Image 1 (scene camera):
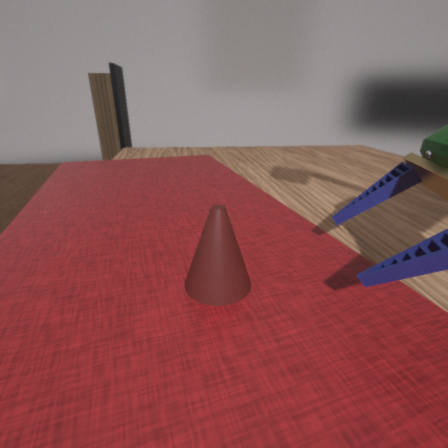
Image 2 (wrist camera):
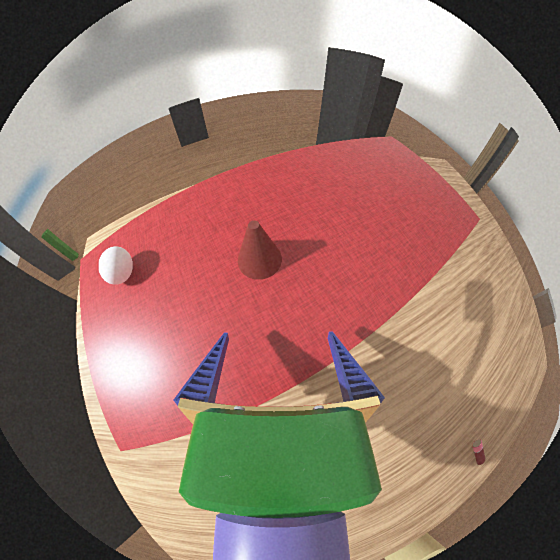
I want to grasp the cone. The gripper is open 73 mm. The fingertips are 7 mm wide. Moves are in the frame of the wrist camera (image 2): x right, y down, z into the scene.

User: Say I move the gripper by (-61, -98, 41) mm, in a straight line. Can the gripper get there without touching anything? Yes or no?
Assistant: No
